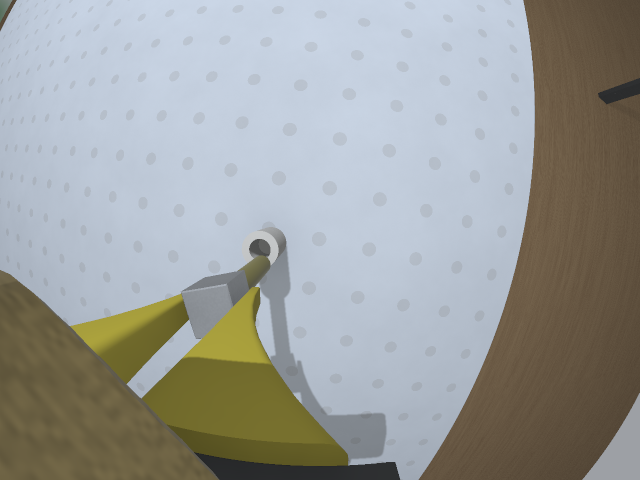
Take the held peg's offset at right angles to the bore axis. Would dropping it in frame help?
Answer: No
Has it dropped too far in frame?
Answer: Yes
